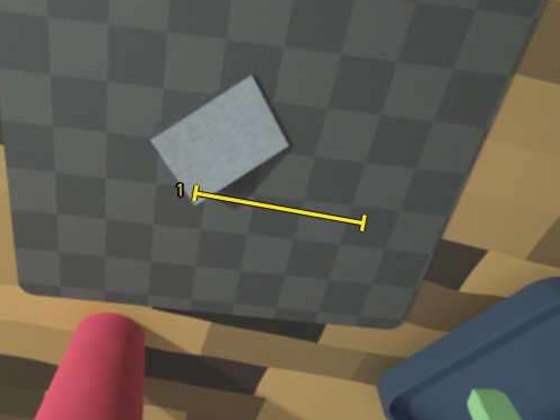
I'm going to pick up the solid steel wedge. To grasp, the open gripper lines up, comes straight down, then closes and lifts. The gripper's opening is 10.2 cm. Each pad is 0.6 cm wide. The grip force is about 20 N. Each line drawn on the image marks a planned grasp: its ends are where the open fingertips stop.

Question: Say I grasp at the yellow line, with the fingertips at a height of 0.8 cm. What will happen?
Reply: A finger hits the solid steel wedge on the way in.
